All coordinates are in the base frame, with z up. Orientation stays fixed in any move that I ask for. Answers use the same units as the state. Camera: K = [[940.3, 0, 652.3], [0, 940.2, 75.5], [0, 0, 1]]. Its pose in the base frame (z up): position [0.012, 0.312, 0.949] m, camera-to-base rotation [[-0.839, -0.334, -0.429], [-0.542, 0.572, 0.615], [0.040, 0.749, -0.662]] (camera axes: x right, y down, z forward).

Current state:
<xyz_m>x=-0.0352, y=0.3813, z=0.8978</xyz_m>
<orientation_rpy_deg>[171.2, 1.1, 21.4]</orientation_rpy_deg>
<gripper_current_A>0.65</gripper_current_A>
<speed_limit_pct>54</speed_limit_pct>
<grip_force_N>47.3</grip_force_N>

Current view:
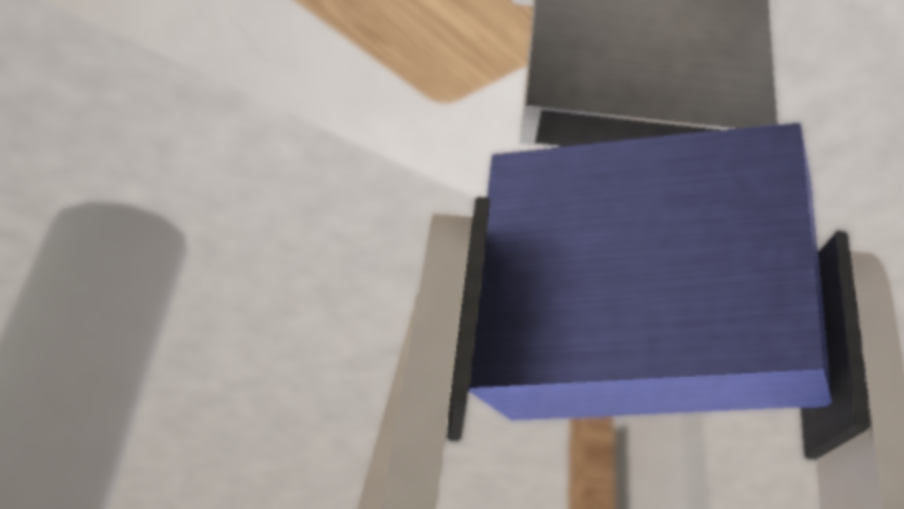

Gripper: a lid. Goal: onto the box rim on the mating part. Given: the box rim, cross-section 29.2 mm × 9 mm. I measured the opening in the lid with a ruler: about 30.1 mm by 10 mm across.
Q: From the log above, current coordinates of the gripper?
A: x=-0.0352, y=0.3813, z=0.8978
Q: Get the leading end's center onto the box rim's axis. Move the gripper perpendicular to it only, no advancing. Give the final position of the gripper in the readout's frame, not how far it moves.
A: x=-0.0371, y=0.3858, z=0.8971
